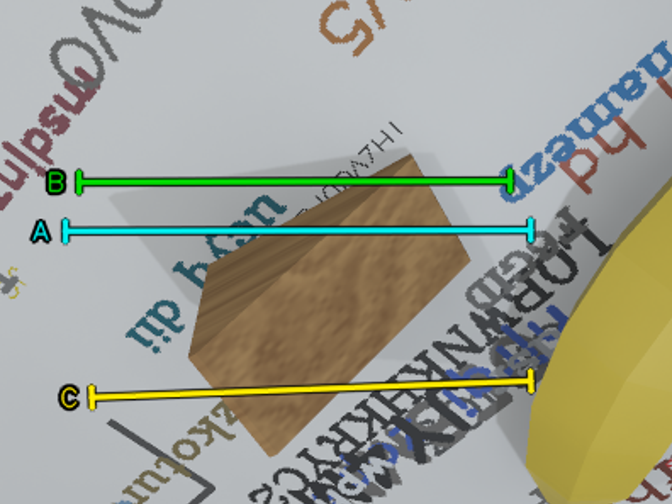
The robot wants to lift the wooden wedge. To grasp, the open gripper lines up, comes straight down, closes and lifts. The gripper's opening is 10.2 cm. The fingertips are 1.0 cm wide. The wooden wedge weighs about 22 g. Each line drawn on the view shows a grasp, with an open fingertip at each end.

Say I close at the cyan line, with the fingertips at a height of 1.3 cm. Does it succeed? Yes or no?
No
